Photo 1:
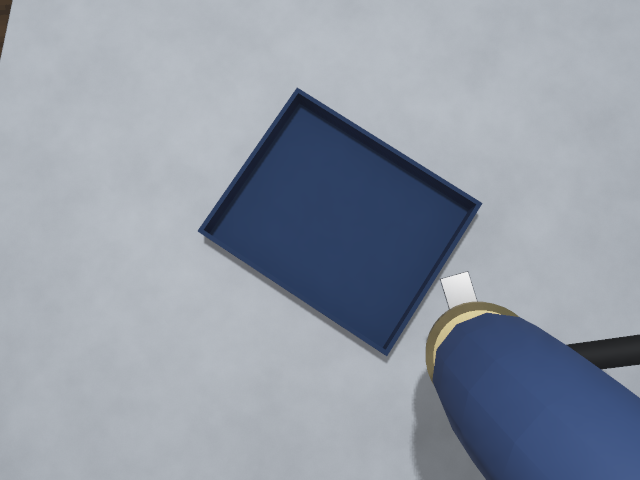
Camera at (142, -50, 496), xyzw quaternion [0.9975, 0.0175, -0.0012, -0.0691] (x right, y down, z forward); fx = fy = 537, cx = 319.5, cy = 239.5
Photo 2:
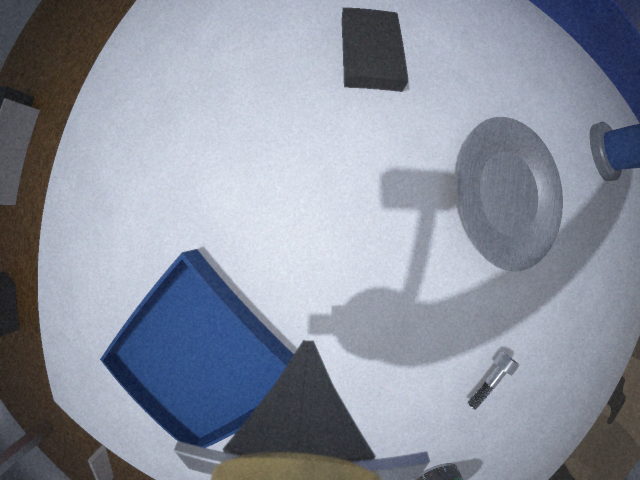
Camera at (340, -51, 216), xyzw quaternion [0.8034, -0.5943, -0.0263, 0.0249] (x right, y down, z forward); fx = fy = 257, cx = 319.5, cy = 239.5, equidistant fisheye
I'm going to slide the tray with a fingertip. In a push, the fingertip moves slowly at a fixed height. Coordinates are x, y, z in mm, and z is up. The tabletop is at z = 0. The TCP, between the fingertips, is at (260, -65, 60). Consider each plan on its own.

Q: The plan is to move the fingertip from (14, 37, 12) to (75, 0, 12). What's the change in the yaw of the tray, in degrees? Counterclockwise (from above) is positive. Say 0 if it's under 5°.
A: 15

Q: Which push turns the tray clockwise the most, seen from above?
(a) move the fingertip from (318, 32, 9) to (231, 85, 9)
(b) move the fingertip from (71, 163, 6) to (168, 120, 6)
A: (b)

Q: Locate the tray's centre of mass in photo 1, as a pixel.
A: (339, 221)
